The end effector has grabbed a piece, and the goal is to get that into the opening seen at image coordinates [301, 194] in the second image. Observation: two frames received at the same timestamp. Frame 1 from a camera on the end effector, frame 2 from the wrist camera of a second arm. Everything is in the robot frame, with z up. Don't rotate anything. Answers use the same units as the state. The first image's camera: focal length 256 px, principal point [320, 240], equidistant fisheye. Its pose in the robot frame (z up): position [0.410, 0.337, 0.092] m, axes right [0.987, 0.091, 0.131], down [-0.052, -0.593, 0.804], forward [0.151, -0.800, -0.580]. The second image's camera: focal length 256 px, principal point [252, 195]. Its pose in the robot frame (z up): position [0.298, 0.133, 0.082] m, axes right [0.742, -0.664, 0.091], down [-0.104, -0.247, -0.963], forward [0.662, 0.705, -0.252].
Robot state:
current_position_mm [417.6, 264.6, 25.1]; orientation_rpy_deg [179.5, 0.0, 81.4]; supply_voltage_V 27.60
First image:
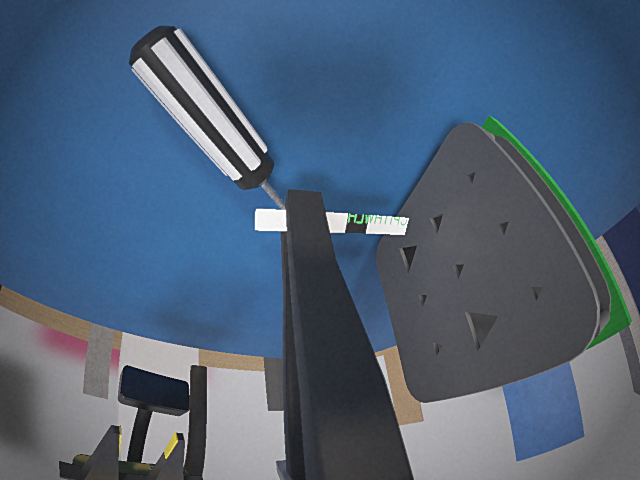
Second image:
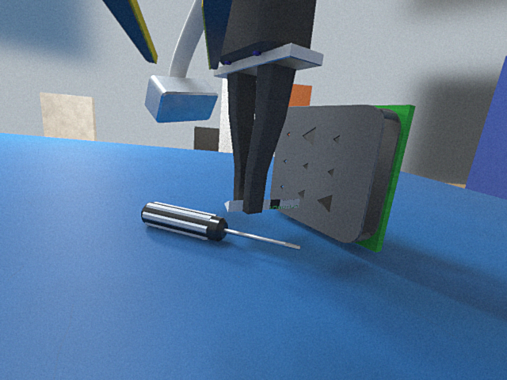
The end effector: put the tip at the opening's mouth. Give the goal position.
[430.8, 270.7, 29.0]
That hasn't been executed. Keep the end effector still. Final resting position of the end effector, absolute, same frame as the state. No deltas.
[417.6, 264.6, 25.1]
